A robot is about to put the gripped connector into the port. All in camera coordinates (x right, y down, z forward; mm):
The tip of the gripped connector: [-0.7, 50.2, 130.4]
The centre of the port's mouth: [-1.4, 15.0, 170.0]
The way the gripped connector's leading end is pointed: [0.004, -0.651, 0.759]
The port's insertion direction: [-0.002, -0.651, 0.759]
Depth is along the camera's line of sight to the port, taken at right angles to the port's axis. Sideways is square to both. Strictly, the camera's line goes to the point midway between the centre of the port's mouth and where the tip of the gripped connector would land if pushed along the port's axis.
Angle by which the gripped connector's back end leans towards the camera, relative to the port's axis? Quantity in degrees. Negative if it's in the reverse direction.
0.0
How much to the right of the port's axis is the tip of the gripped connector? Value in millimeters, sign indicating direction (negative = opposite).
0.5
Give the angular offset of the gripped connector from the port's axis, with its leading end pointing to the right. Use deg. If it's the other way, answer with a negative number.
0.3
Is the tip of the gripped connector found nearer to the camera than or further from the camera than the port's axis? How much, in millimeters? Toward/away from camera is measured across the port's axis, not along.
Further, 0.9 mm
